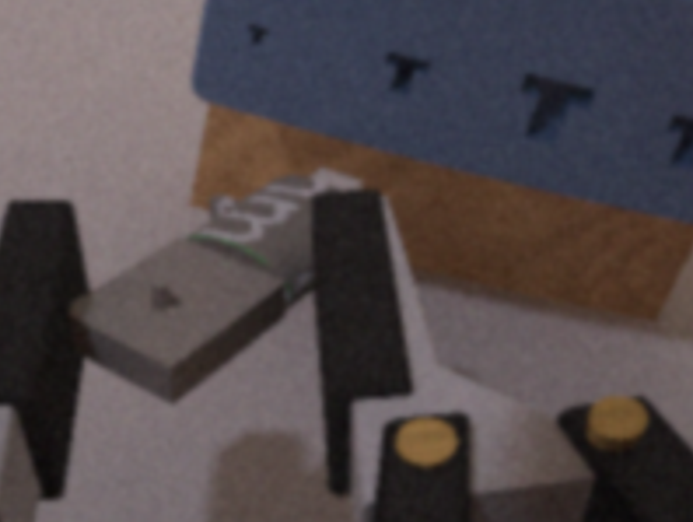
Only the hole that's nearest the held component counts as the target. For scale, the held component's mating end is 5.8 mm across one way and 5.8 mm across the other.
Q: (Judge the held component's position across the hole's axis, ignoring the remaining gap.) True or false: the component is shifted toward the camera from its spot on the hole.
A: False
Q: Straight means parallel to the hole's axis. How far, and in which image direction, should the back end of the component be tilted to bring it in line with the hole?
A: 24° to the right
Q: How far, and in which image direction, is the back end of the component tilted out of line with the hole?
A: 24° to the left
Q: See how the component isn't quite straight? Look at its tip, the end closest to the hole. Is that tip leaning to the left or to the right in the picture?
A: Right
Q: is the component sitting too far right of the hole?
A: no
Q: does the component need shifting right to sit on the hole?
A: yes
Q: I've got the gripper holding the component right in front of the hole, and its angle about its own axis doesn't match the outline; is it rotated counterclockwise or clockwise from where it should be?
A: It's rotated 13° counterclockwise from where it should be.
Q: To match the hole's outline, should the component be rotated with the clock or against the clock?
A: with
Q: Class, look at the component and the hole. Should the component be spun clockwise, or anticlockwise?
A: clockwise
